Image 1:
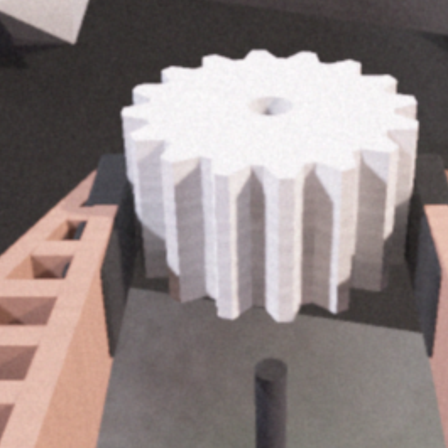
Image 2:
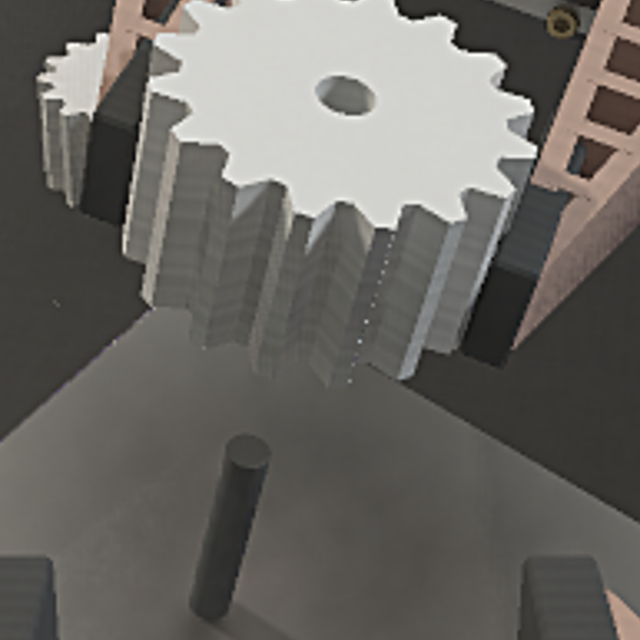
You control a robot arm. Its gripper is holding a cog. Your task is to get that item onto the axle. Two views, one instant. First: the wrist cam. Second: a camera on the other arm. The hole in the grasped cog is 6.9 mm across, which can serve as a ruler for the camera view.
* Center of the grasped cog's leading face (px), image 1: [270, 237]
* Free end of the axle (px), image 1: [271, 369]
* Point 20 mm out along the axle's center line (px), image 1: [271, 278]
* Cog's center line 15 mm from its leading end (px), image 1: [270, 154]
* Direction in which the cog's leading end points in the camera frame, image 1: [0.00, 0.86, 0.50]
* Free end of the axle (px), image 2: [248, 451]
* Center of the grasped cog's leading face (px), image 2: [303, 256]
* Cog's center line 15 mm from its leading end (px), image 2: [330, 155]
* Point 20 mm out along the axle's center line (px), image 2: [277, 339]
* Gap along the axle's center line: 31 mm
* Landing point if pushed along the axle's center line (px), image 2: [257, 434]
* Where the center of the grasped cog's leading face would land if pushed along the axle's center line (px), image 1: [270, 382]
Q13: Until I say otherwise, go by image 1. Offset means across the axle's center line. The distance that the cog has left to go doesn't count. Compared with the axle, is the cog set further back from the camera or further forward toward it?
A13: Further forward
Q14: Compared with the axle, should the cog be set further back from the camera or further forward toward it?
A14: Further back
